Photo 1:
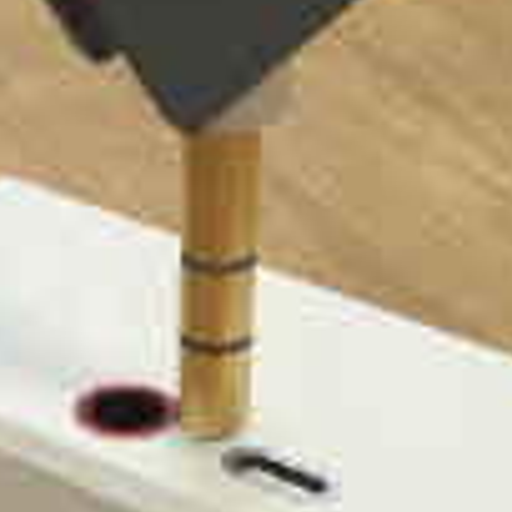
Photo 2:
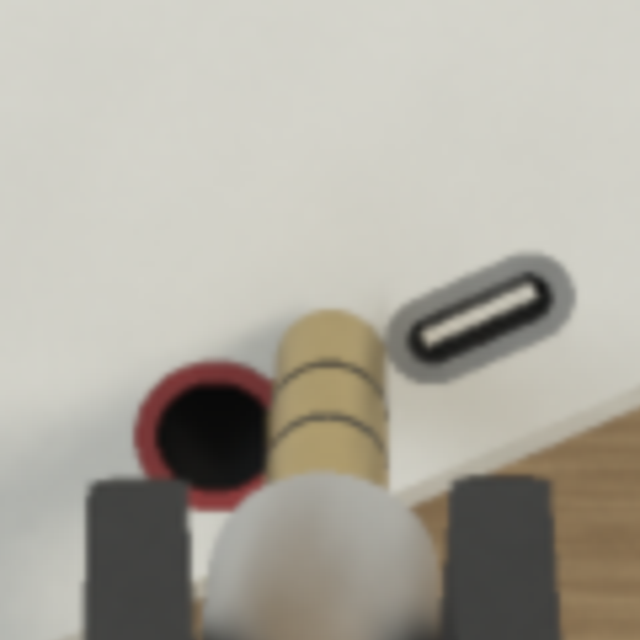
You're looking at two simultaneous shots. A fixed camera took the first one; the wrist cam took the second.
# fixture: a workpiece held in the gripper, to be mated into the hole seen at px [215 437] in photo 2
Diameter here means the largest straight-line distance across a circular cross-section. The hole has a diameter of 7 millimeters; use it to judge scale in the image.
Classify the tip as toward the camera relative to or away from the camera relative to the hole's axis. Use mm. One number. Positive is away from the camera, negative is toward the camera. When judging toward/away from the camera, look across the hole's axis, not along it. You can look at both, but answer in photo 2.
-5
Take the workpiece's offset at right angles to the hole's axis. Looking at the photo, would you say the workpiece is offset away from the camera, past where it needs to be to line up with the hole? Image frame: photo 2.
No
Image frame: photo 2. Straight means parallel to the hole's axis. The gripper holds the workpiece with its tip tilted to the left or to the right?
The tip is tilted to the right.
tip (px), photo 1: (212, 428)
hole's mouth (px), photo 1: (126, 411)
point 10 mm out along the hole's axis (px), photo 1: (128, 312)
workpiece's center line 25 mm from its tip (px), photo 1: (220, 162)
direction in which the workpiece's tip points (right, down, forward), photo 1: [0.04, 0.81, 0.58]
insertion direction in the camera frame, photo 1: [0.03, 0.79, 0.61]
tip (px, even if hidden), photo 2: (331, 356)
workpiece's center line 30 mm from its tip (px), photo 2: (323, 579)
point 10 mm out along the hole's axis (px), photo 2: (213, 507)
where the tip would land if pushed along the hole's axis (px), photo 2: (331, 353)
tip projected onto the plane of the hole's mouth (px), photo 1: (212, 433)
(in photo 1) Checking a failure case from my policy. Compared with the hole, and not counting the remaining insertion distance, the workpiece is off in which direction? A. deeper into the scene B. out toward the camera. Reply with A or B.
B
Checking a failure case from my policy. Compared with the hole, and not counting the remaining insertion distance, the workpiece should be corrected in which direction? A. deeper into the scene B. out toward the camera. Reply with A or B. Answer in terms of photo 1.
A
